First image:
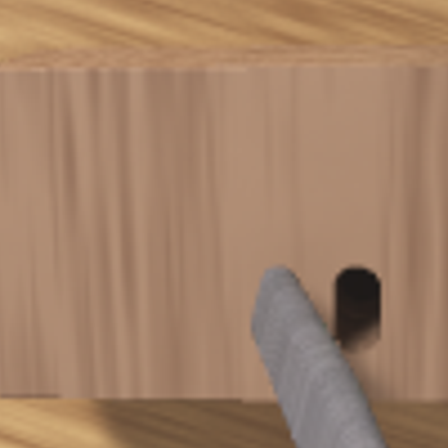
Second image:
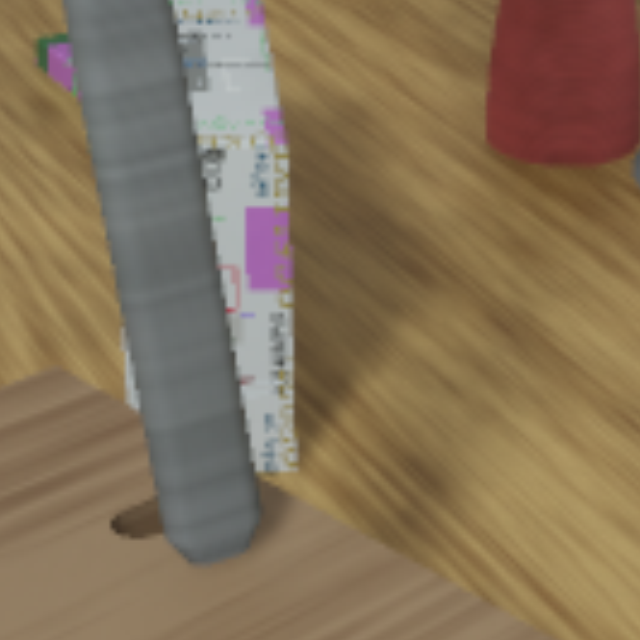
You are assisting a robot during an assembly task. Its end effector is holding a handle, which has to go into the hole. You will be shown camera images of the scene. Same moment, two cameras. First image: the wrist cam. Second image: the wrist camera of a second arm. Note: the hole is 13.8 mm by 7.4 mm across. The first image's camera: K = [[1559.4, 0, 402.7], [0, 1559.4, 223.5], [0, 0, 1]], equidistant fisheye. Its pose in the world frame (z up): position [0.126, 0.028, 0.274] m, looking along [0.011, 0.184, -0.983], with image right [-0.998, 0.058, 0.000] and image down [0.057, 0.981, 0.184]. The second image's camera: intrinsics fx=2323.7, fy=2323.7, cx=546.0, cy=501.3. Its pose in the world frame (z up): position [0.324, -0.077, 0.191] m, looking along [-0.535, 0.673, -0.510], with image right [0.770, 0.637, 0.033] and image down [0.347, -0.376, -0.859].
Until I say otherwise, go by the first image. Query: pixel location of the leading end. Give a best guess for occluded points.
(271, 299)
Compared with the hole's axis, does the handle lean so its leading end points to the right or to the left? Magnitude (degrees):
11° left
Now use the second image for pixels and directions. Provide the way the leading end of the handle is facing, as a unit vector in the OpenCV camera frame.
[0.11, 0.91, 0.40]
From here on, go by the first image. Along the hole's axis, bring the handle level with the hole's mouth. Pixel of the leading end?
(271, 298)
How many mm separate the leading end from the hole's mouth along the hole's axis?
0.6 mm
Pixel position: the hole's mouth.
(357, 310)
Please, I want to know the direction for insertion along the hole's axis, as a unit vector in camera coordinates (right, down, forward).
[0.00, -0.18, 0.98]
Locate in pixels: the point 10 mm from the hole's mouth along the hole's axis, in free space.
(355, 326)
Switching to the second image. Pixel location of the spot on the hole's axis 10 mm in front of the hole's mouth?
(157, 442)
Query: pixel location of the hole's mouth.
(162, 513)
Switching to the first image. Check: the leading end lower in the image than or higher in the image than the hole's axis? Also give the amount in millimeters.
1.8 mm higher
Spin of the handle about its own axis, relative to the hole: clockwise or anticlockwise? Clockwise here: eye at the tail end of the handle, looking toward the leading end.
clockwise
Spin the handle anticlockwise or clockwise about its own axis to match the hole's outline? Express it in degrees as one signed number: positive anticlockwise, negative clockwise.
+14
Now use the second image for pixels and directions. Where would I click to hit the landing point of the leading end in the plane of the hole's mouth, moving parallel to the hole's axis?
(219, 559)
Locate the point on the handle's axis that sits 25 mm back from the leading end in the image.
(183, 358)
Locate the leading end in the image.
(219, 555)
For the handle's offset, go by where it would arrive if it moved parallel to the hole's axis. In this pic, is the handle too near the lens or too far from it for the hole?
Too near
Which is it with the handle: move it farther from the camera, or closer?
Move it farther from the camera, 11.4 mm.
